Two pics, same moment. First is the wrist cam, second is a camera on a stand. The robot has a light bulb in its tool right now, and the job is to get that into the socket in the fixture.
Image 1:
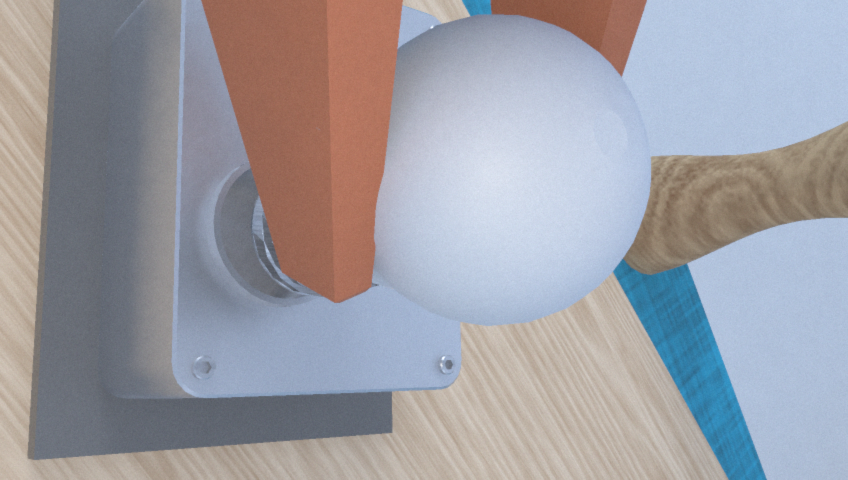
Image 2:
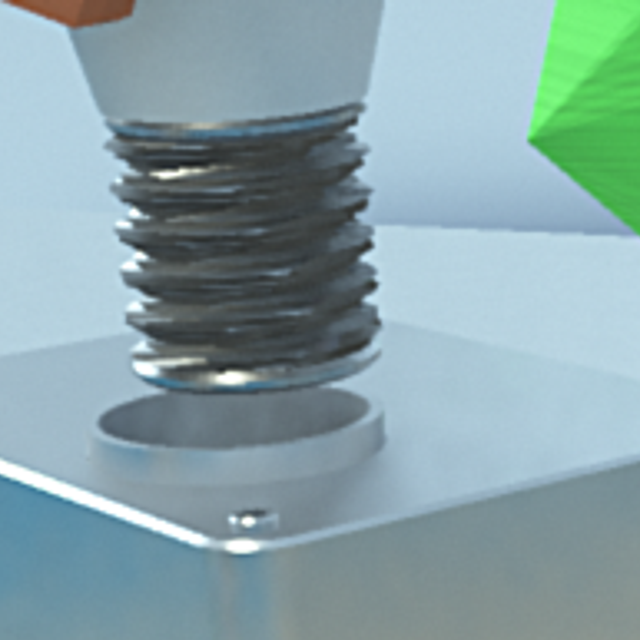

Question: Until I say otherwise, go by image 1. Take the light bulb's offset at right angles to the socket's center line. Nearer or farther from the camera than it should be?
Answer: farther

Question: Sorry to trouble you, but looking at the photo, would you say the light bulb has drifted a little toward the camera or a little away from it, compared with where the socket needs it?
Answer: away

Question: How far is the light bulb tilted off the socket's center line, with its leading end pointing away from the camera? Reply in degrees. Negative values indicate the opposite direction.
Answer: 1

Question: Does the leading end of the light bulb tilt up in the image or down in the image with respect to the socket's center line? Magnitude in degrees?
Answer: 0°

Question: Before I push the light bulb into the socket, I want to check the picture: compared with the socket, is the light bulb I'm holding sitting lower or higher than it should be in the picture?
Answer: lower

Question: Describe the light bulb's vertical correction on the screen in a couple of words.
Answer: Move it up

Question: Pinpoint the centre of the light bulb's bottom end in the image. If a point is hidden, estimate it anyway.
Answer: (309, 232)

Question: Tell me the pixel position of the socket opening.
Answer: (285, 229)

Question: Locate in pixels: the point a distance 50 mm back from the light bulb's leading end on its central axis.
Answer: (476, 177)

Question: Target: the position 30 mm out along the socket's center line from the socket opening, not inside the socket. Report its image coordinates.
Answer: (371, 199)

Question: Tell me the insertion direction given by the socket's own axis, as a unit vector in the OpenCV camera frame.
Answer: [-0.61, 0.16, 0.77]

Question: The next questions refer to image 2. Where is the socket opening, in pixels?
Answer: (234, 413)

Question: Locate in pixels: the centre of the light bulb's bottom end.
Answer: (258, 365)

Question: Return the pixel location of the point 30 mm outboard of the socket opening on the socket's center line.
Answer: (209, 108)

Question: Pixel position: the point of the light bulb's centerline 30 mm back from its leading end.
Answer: (229, 58)

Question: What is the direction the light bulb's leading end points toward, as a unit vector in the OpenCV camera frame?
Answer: [0.05, 0.92, 0.38]

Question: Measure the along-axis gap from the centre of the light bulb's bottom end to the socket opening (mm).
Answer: 5 mm

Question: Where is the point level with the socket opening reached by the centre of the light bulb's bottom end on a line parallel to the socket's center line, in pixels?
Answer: (261, 411)

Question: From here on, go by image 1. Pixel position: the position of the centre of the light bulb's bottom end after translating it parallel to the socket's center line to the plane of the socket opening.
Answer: (297, 236)

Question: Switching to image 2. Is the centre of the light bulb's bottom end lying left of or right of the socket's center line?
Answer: Right

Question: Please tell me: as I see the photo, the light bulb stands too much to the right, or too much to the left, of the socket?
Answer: Too much to the right

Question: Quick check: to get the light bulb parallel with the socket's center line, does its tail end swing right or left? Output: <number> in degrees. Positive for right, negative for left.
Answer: 1
